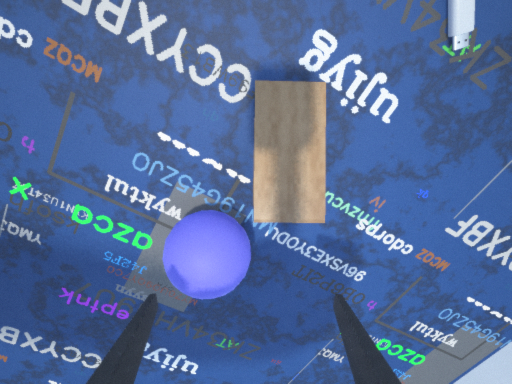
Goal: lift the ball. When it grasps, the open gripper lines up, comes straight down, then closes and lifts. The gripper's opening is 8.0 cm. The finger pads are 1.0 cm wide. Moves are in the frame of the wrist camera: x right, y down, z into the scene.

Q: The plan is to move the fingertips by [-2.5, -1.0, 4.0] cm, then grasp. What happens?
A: It's held firmly, and lifts cleanly.

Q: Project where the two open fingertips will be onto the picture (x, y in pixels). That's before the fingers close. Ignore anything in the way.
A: [139, 256] and [273, 257]
